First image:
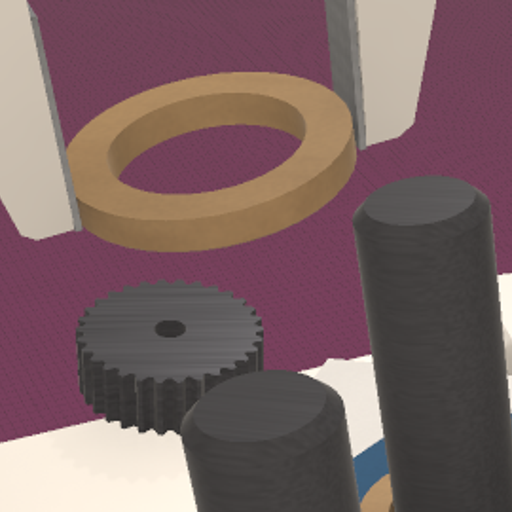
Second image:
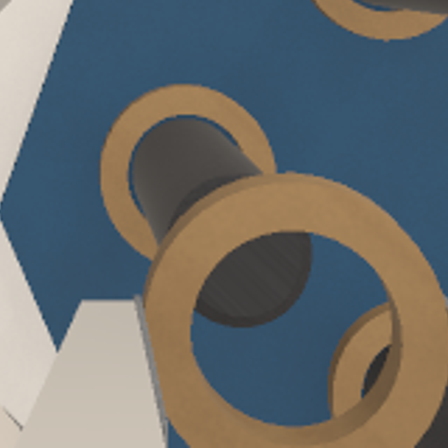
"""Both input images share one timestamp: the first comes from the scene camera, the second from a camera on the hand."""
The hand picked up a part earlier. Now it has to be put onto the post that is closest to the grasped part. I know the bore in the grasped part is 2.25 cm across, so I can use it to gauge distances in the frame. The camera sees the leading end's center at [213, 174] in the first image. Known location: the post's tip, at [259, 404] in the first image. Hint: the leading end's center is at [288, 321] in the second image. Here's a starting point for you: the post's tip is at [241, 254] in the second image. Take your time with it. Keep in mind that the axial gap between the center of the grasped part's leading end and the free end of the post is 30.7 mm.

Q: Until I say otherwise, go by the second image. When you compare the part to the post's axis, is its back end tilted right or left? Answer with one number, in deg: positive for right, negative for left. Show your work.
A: Leading end at [288, 321]
10 mm back along its center line: [306, 362]
If it were straight, that would be at [310, 353]
The difference has a component of 3.5 px left
At about 9.82 px/mm, that's 3.5 / 9.82 = 0.4 mm
Its back end leans asin(0.4 / 10) = 2° that way, so its leading end points right
So: -2
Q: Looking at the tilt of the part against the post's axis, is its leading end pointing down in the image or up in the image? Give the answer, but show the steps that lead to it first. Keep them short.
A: Leading end at [288, 321]
10 mm back along its center line: [306, 362]
If it were straight, that would be at [310, 353]
The difference has a component of 9.2 px down in the image
At about 10.43 px/mm, that's 9.2 / 10.43 = 0.9 mm
Its back end leans asin(0.9 / 10) = 5° that way, so its leading end points up in the image
So: Up
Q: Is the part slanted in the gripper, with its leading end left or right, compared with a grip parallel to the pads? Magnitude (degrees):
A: Right, 2 deg
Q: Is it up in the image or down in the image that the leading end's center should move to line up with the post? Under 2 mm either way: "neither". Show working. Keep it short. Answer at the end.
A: Leading end at [288, 321], post at [241, 254]
Gap along the axis ≈ 30.7 mm
Pushed straight on, it lands at [239, 251]
Its miss has a component of 3.0 px up in the image
Scale that way ≈ 7.64 px/mm
Offset = 3.0 / 7.64 = 0.4 mm
So: neither
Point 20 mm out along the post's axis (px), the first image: [231, 259]
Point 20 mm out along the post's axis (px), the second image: [270, 297]
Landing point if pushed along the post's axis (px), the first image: [257, 403]
